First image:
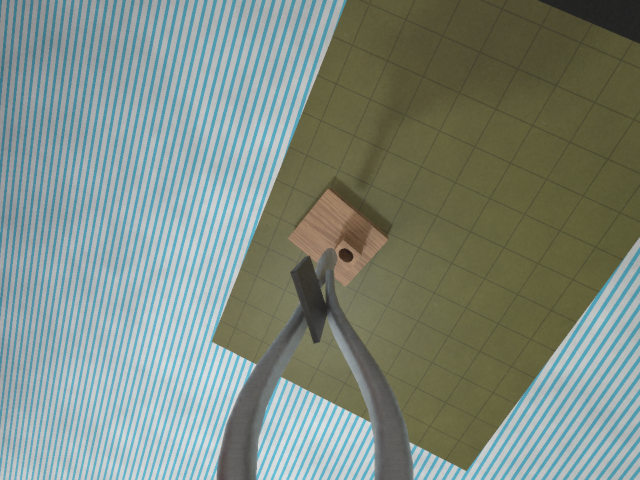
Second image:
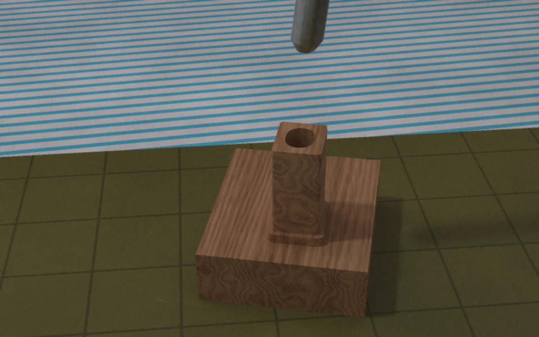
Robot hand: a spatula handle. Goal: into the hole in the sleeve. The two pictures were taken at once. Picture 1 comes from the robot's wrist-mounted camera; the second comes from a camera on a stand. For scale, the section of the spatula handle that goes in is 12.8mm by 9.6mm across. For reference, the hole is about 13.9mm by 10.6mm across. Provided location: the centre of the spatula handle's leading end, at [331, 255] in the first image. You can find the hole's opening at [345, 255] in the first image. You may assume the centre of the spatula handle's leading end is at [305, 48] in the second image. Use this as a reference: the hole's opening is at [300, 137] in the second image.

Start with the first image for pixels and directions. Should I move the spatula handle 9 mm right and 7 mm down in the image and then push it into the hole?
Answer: Not yet. Swing the spatula handle's back end 4° left and 5° down in the image, pivoting on its leading end. Roll it 32° counterclockwise, as seen from its back end. Then make that move, and push it straight in.

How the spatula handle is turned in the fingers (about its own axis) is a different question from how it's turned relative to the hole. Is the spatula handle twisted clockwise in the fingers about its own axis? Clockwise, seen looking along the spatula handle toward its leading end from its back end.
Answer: no
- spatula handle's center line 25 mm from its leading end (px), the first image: [328, 260]
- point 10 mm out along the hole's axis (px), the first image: [344, 258]
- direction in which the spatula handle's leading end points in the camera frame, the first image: [0.10, -0.13, 0.99]
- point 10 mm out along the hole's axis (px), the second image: [300, 113]
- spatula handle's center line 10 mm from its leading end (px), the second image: [309, 23]
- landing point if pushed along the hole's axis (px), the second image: [304, 122]
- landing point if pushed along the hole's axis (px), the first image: [336, 247]

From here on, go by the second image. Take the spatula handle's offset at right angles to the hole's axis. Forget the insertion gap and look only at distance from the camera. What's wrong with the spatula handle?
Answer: Too far from the camera.

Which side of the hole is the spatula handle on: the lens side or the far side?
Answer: the far side

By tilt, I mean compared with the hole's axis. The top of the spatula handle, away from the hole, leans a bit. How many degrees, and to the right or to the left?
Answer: 6° to the right

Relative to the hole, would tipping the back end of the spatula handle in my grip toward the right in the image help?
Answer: No
